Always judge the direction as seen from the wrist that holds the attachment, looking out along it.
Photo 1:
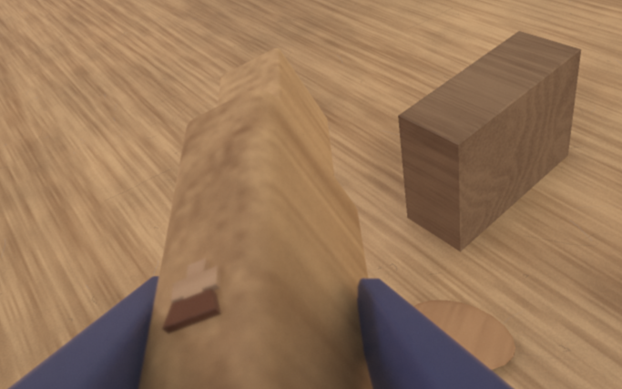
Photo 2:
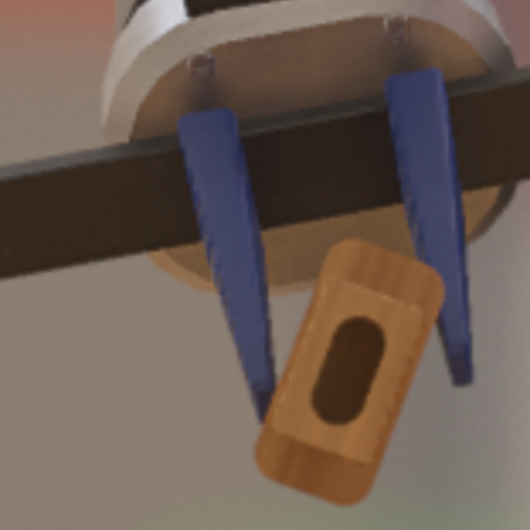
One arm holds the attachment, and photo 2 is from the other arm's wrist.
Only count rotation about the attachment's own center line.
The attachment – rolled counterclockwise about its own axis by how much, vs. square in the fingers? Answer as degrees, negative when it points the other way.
31.6
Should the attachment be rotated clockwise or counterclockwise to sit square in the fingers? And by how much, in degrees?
clockwise, 31.6°
